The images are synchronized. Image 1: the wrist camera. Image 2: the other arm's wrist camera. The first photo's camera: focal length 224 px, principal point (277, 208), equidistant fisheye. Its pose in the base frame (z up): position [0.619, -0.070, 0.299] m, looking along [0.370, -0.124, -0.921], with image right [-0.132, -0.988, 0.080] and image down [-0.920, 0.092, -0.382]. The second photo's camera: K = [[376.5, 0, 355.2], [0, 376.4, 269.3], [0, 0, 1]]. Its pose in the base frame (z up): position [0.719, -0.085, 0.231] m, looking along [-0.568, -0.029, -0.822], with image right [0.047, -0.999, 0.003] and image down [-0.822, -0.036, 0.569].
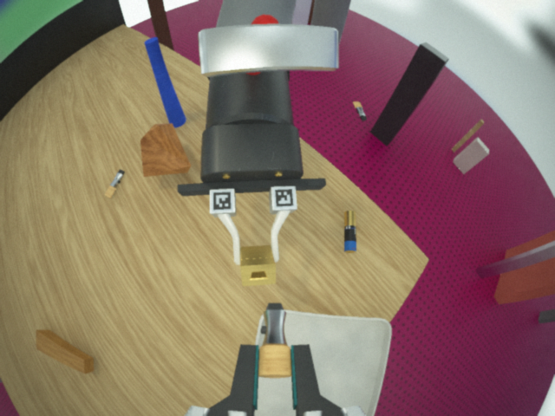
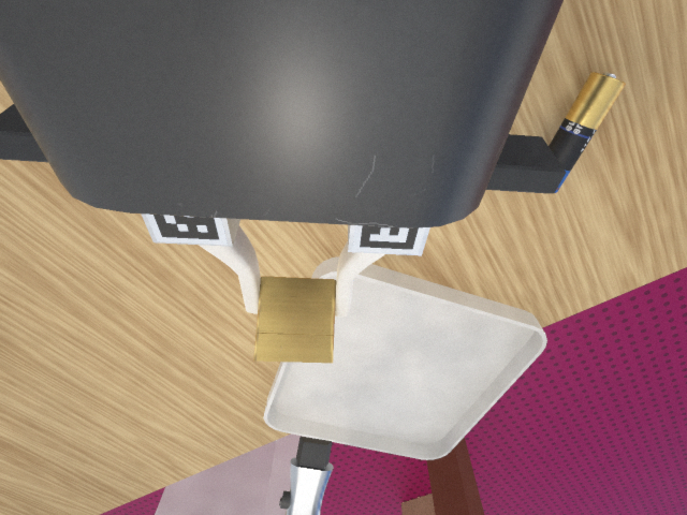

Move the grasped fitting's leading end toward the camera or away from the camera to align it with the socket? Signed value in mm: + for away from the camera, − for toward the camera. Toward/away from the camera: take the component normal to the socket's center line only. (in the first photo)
-5.9
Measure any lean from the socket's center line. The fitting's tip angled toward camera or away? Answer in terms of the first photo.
toward
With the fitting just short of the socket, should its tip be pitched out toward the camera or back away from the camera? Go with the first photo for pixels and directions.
Back away from the camera
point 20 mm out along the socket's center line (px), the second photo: (291, 432)
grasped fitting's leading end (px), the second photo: (316, 441)
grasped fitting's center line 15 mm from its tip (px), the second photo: (306, 493)
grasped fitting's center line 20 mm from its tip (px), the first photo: (274, 333)
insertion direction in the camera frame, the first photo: [-0.15, -0.35, 0.93]
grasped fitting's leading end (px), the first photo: (274, 305)
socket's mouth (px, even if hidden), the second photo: (295, 361)
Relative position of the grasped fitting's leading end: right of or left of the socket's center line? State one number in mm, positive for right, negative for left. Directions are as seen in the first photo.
6.7
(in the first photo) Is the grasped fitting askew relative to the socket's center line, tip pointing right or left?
right
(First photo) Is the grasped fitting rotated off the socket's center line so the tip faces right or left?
right
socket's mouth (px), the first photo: (258, 275)
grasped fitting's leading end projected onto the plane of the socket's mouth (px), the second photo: (319, 361)
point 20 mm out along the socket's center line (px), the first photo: (261, 296)
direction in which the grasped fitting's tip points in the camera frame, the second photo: [0.17, -0.97, 0.15]
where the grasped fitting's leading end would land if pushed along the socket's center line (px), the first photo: (269, 280)
